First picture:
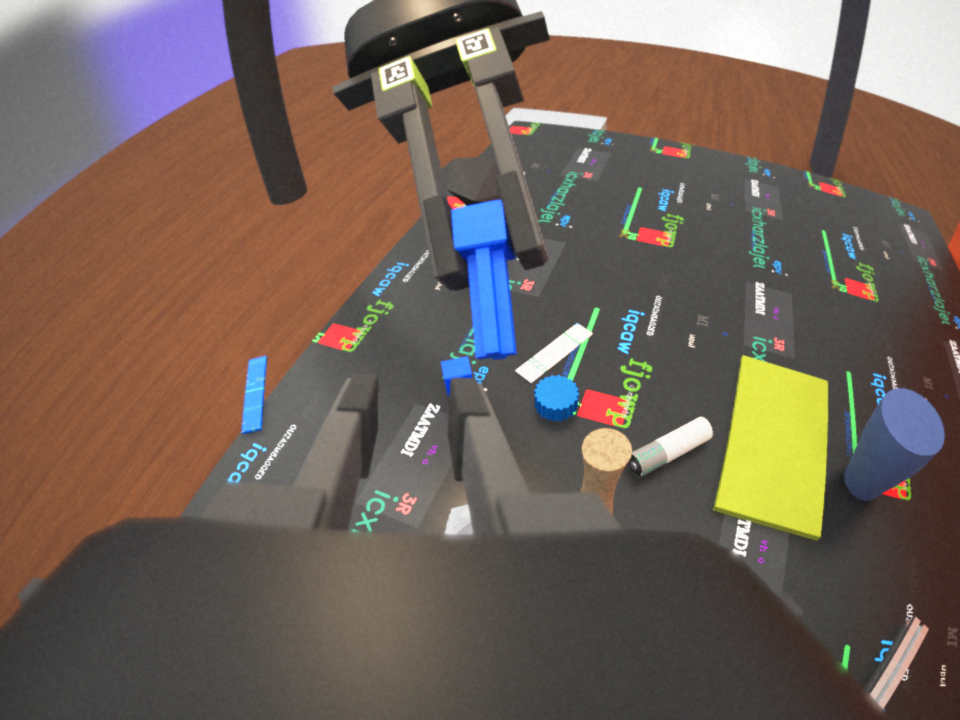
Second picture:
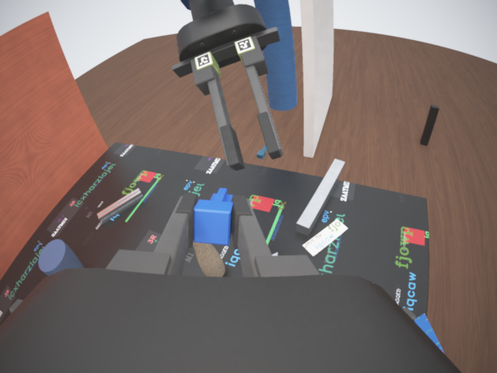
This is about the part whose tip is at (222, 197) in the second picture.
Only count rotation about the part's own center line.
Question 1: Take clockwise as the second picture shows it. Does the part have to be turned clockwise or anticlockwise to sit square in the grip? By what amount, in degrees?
0 deg
